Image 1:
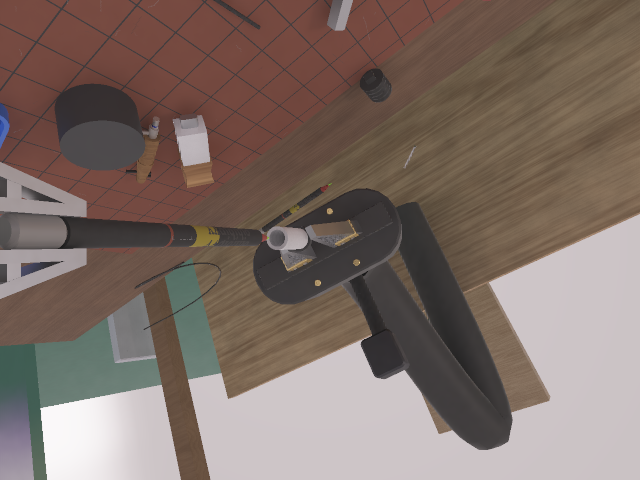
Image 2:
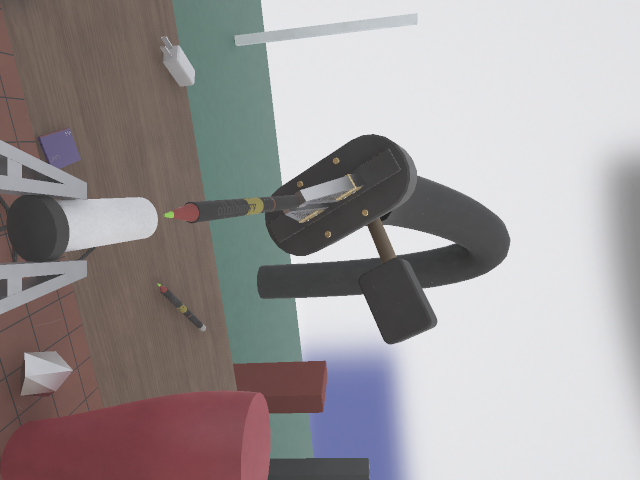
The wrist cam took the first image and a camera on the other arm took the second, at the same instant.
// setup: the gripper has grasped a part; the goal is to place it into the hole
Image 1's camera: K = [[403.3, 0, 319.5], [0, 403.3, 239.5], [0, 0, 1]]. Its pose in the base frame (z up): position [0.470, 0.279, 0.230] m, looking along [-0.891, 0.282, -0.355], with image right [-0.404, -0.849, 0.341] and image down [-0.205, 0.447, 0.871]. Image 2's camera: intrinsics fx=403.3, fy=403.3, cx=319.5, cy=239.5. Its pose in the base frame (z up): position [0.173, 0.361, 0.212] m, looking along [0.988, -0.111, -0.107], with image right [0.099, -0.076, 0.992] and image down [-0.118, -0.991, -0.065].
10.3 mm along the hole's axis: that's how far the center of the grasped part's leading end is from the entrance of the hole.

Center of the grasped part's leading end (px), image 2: x=164, y=215
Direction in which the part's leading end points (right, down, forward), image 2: [-0.32, 0.13, -0.94]
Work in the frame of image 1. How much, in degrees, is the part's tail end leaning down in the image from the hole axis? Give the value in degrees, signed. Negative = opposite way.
0
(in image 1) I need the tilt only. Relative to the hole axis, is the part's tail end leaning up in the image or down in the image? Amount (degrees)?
0°
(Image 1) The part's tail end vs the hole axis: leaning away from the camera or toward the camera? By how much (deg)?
0°
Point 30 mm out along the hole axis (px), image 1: x=249, y=237
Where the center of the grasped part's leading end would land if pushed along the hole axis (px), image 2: x=140, y=217
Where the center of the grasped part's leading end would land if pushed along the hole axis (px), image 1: x=277, y=238
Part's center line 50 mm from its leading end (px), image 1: x=211, y=236
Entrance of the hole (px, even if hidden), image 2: x=140, y=217
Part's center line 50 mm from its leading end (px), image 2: x=240, y=207
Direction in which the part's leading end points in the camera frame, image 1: [0.32, 0.01, 0.95]
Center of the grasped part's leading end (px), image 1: x=268, y=237
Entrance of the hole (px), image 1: x=277, y=238
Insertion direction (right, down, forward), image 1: [0.32, 0.01, 0.95]
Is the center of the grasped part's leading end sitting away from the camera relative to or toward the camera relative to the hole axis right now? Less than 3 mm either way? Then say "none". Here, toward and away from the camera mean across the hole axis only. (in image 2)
none
